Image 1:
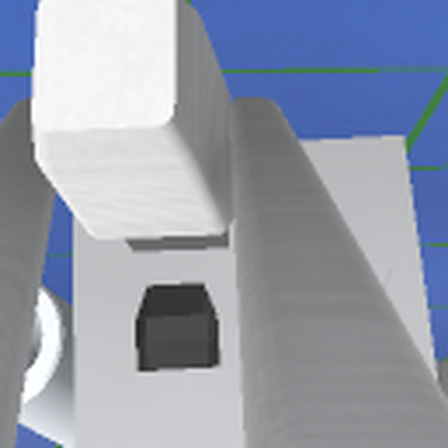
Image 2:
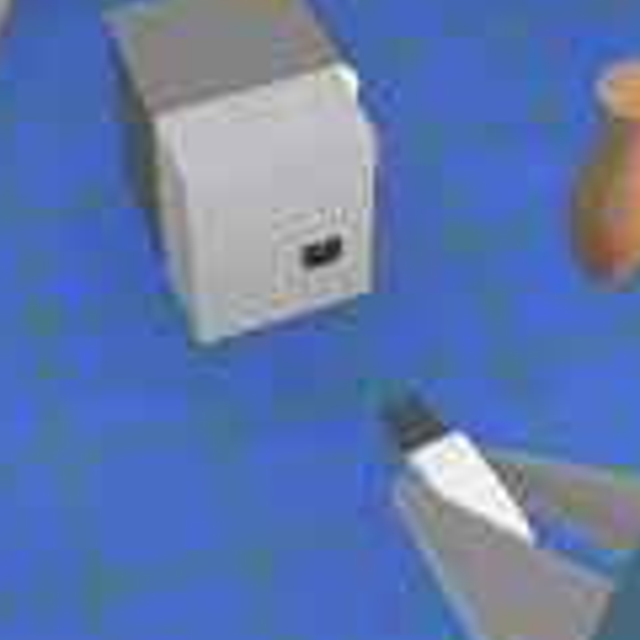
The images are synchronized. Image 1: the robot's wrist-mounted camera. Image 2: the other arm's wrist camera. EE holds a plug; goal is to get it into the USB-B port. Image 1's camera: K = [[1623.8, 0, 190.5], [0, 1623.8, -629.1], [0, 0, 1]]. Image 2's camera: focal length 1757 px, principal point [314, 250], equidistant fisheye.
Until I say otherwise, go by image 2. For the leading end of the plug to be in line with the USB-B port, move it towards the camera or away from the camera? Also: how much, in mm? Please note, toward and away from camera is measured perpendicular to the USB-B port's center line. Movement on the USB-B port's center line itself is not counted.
Towards, 0.1 mm
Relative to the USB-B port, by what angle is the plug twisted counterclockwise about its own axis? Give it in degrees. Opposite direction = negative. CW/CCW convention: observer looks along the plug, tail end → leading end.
-3
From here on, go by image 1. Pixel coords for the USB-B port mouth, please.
[176, 326]
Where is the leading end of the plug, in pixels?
[181, 202]
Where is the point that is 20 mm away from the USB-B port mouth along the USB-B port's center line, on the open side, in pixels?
[175, 268]
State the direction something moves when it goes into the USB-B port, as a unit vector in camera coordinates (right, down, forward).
[0.00, 0.69, 0.72]
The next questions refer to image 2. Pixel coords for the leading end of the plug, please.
[395, 410]
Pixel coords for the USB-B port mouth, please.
[321, 254]
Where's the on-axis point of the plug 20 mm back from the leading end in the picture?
[455, 491]
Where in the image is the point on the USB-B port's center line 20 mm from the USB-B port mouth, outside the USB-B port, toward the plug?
[361, 333]
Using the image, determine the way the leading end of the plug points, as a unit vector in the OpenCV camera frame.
[-0.49, -0.66, 0.57]
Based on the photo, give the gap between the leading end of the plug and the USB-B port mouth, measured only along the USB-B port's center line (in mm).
37.8 mm
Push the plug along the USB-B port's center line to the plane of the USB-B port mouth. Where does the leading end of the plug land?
[318, 255]
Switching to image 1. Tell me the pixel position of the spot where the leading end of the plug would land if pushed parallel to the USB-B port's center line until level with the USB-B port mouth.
[183, 322]
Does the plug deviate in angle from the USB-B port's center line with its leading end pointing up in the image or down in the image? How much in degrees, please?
Up, 3 deg
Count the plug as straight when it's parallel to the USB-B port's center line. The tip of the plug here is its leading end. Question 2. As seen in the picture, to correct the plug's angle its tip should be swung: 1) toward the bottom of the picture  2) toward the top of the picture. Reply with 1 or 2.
1
